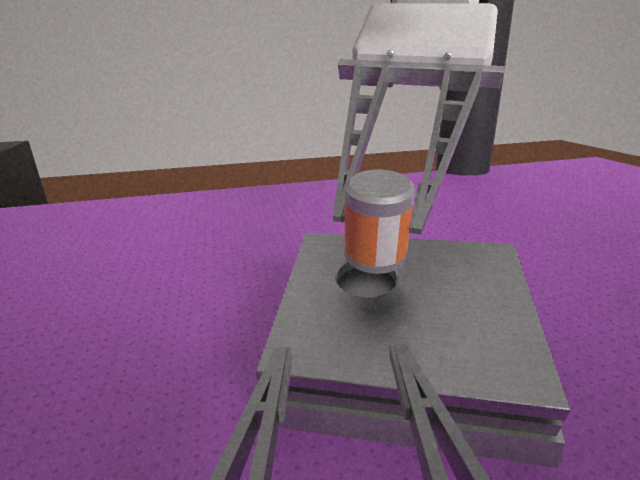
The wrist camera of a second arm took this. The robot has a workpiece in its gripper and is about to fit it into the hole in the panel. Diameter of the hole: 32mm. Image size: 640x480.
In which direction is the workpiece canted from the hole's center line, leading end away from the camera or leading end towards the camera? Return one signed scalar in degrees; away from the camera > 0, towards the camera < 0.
-1
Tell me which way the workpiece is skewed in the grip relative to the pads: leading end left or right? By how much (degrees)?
0°
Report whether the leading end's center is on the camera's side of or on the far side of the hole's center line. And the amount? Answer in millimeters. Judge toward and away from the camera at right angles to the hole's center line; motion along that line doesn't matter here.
3.7 mm to the camera's side
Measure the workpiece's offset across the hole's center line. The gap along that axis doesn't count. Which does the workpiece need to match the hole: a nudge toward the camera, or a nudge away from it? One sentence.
It needs a nudge away from the camera.
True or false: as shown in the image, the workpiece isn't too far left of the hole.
True
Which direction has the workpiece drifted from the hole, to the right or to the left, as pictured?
It has drifted to the right.
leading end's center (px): (374, 256)
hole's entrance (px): (366, 275)
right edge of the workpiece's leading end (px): (402, 257)
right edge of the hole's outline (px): (396, 275)
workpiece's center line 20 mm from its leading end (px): (377, 223)
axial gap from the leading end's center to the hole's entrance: 15.7 mm
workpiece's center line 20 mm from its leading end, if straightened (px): (375, 223)
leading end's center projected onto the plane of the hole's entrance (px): (374, 279)
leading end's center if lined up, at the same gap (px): (366, 251)
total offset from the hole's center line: 5.6 mm
